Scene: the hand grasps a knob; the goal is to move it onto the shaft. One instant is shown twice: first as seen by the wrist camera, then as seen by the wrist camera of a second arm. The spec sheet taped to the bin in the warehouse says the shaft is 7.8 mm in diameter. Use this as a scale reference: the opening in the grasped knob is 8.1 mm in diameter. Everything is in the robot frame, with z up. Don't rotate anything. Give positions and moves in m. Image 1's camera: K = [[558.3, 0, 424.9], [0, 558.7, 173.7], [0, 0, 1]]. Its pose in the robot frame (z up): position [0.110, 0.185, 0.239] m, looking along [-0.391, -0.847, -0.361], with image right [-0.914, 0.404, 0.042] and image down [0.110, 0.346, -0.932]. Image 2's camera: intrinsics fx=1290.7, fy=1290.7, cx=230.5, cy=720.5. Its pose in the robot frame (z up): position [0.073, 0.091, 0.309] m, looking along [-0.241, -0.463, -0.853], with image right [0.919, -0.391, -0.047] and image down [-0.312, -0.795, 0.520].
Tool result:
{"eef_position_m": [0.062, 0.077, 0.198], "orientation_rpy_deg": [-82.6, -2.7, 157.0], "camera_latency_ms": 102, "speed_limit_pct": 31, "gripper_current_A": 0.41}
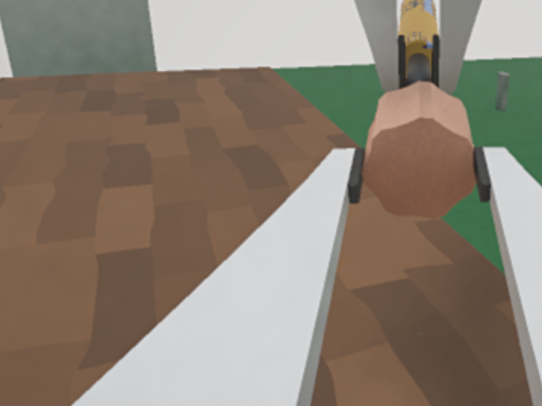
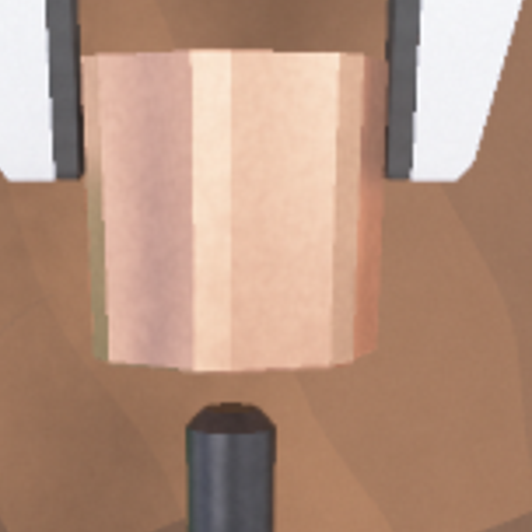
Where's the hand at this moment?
[0.062, 0.077, 0.198]

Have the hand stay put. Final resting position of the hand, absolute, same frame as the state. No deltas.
[0.062, 0.077, 0.198]
